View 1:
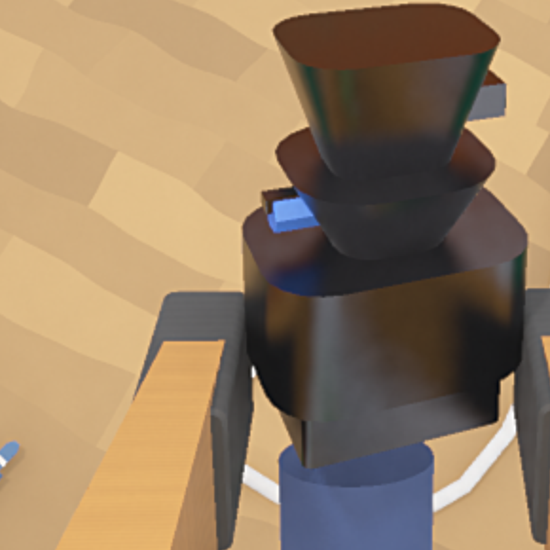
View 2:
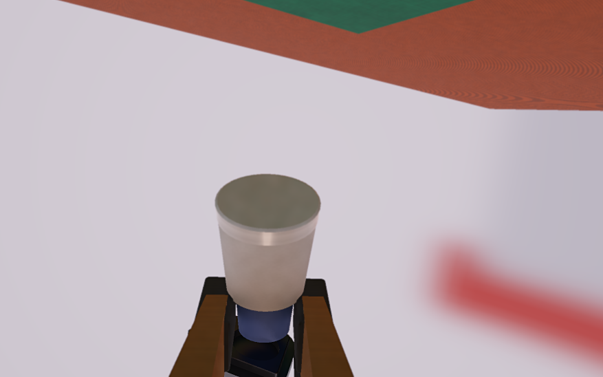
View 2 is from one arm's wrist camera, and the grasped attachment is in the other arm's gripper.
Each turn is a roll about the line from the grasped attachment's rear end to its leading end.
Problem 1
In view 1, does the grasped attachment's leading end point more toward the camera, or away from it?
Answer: Away
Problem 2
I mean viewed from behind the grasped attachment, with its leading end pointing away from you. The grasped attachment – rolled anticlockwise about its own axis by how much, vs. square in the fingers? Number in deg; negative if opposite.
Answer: 19
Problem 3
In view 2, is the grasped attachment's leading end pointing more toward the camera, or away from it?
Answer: Toward
